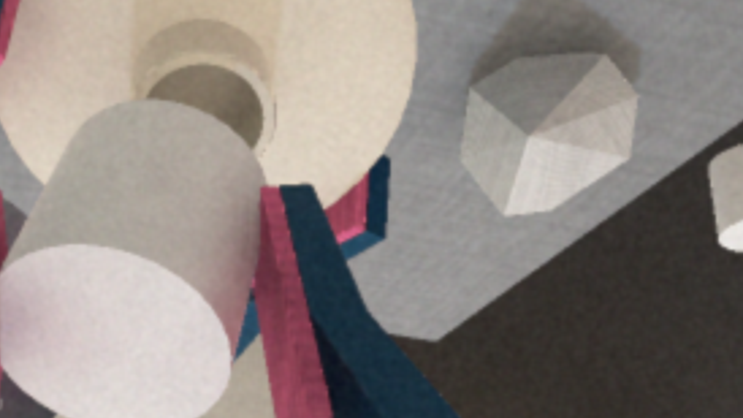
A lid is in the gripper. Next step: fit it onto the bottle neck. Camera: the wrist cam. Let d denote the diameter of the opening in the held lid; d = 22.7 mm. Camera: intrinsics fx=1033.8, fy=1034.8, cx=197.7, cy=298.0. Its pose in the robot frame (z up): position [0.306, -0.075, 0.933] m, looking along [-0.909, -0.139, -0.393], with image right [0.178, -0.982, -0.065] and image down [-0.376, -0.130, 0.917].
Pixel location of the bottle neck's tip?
(202, 121)
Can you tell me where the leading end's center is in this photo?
(164, 192)
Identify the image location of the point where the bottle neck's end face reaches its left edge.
(130, 121)
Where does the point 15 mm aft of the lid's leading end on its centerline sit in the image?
(136, 265)
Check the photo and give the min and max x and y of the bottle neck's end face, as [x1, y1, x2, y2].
[130, 54, 274, 182]
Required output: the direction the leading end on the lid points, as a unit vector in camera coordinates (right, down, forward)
[0.19, -0.65, 0.74]
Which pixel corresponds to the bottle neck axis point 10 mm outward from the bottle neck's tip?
(203, 157)
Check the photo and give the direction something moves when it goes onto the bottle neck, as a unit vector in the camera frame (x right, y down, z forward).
[-0.01, -0.61, 0.79]
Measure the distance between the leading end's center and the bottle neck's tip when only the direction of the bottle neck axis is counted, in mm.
15
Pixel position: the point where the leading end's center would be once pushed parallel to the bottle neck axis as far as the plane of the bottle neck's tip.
(165, 136)
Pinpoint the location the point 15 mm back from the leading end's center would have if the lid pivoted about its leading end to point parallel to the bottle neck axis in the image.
(162, 260)
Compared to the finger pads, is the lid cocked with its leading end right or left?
right
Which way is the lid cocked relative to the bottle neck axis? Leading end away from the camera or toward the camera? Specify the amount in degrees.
4° toward
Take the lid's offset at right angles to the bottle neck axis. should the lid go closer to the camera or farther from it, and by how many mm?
closer to the camera, 2 mm
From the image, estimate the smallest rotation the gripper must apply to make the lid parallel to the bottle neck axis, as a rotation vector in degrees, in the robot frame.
[9, 6, -5]
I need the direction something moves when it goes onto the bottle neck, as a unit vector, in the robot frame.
[-0.49, -0.02, -0.87]
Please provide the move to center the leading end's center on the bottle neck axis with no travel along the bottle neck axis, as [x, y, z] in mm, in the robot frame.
[2.9, -4.5, -1.5]
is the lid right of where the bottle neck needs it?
no
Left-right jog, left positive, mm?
-5 mm
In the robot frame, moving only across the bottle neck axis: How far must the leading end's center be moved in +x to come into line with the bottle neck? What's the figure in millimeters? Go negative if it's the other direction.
3
